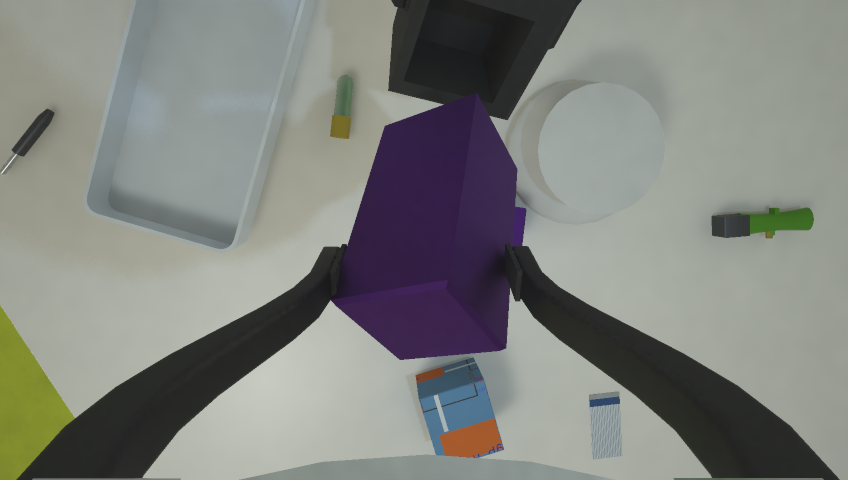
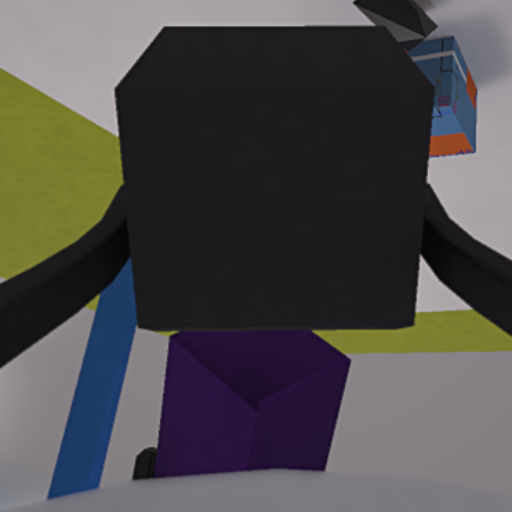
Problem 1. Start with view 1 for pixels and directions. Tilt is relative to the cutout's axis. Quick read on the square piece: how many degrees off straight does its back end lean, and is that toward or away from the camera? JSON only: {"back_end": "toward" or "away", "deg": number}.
{"back_end": "toward", "deg": 3}

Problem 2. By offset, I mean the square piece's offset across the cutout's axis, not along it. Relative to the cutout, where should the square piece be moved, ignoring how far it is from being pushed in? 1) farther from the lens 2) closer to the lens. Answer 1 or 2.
2

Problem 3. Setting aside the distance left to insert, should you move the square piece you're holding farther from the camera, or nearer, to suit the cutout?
Nearer

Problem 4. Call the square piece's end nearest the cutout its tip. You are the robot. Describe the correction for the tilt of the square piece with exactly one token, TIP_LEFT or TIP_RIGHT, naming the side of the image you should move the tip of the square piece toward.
TIP_LEFT

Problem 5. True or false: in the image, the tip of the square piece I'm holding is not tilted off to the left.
True

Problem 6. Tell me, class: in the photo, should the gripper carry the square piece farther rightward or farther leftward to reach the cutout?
It should carry it farther rightward.

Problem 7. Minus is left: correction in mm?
5.8 mm

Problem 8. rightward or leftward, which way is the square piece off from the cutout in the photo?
leftward

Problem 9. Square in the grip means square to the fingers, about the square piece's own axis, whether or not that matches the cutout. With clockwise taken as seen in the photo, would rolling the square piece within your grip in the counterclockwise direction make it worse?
Yes
